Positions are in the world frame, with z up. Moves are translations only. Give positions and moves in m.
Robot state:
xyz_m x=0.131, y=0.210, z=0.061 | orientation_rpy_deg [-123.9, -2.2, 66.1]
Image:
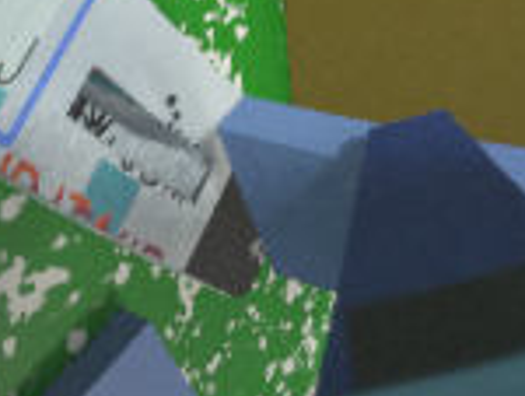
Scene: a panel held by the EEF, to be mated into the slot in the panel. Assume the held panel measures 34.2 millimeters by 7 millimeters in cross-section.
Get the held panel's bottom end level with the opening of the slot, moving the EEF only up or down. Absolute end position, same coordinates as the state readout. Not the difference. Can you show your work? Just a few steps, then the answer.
Now at x=0.131, y=0.210, z=0.061
Move by x=0.000, y=0.000, z=-0.012
x: 0.131 + 0.000 = 0.131
y: 0.210 + 0.000 = 0.210
z: 0.061 - 0.012 = 0.049
Answer: x=0.131, y=0.210, z=0.049
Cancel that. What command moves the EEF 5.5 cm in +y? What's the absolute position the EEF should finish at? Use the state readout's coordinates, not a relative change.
x=0.131, y=0.265, z=0.061
